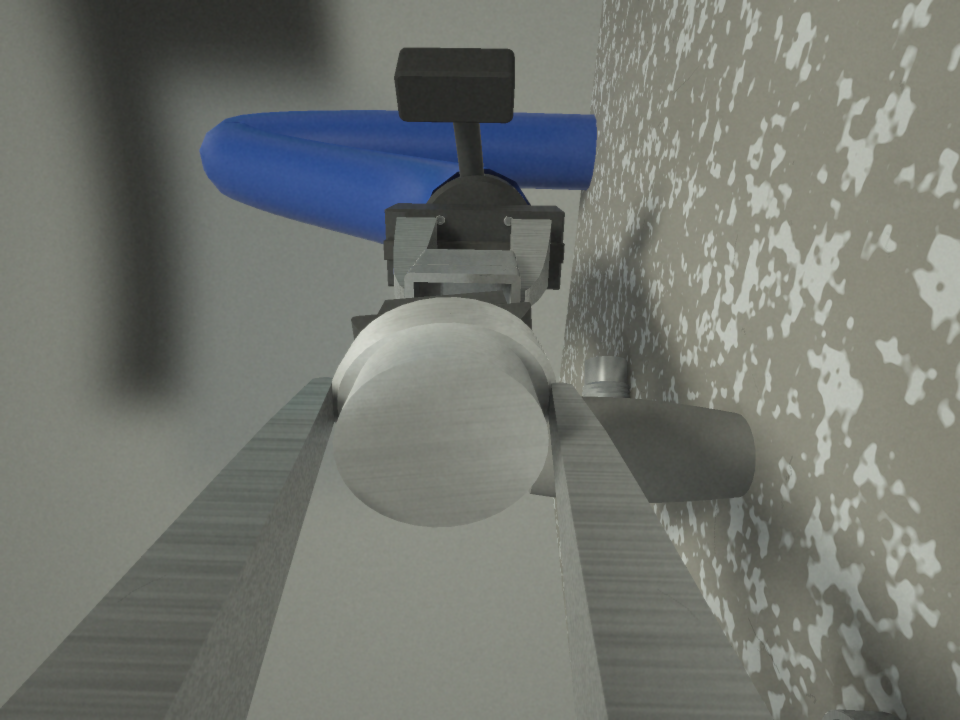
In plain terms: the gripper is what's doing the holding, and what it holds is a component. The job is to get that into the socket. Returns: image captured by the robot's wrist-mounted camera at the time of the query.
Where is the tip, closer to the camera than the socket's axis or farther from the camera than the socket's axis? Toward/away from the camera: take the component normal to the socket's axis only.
closer
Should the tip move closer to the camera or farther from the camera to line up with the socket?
farther
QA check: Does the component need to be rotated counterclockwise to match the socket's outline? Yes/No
No
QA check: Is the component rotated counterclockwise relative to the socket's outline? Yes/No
Yes
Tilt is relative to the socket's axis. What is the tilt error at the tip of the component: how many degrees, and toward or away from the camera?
2° away from the camera
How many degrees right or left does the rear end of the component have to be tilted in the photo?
3° left.
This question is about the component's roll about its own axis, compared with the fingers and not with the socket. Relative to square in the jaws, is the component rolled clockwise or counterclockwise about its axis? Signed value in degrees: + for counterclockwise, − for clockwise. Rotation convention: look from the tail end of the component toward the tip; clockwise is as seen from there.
5
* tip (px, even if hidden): (447, 332)
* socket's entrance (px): (462, 315)
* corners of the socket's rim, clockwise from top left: (413, 281), (511, 283), (509, 348), (415, 346)
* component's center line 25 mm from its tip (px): (446, 362)
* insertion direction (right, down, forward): [0.02, -0.35, 0.94]
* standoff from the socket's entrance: 29.4 mm
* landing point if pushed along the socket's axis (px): (454, 304)
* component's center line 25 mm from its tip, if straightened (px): (439, 365)
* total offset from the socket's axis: 4.3 mm
